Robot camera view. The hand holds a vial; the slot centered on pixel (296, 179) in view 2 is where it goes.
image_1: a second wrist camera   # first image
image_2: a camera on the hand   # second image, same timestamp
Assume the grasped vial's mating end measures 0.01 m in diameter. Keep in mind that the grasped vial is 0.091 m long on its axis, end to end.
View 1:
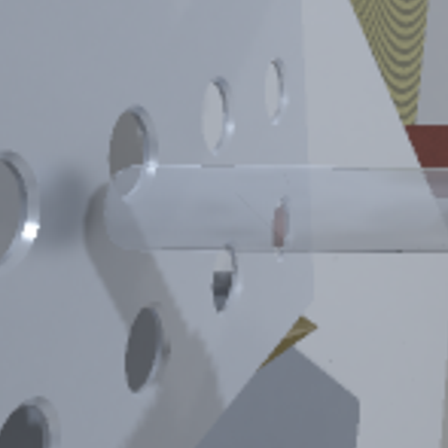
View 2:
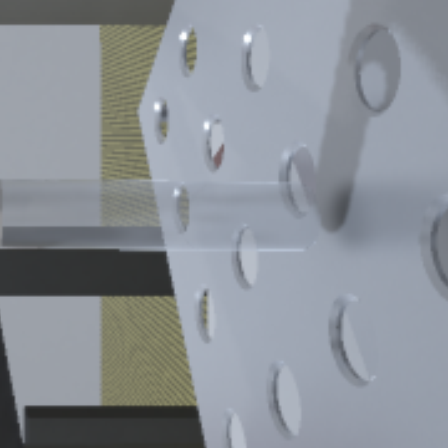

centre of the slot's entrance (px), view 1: [134, 153]
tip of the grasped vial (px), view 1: [124, 207]
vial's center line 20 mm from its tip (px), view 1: [296, 208]
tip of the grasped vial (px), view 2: [305, 216]
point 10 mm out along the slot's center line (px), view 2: [234, 179]
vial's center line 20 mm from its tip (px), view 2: [170, 215]
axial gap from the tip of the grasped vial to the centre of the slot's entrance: 3.1 mm
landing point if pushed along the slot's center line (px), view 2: [325, 216]
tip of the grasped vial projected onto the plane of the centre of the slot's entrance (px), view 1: [97, 207]

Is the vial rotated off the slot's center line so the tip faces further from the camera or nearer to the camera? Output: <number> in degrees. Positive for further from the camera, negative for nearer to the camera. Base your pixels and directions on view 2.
0

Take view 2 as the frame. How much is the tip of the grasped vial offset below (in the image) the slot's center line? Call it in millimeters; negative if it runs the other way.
+5.6

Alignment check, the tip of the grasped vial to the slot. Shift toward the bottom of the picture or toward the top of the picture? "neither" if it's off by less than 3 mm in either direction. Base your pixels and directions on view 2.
up

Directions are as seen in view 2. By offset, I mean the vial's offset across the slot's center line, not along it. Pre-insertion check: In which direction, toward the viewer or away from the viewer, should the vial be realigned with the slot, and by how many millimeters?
Away from the viewer, 8.5 mm

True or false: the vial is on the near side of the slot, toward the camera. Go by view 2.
True

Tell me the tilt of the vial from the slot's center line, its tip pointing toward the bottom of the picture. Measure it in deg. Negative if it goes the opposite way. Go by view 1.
0
